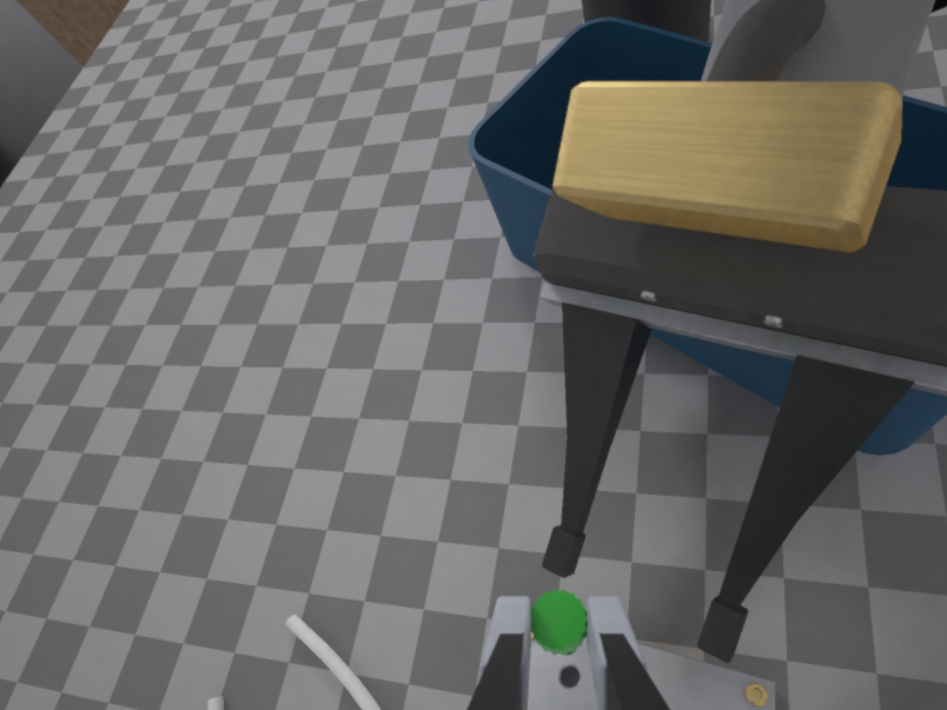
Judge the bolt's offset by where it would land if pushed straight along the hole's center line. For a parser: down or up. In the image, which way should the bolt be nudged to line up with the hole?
down
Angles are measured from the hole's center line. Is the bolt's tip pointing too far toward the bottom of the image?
No
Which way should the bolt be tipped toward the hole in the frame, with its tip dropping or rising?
dropping
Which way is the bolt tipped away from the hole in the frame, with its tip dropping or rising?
rising
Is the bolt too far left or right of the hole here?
right
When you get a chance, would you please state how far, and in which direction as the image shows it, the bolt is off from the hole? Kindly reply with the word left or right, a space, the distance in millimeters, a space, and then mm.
right 2.8 mm
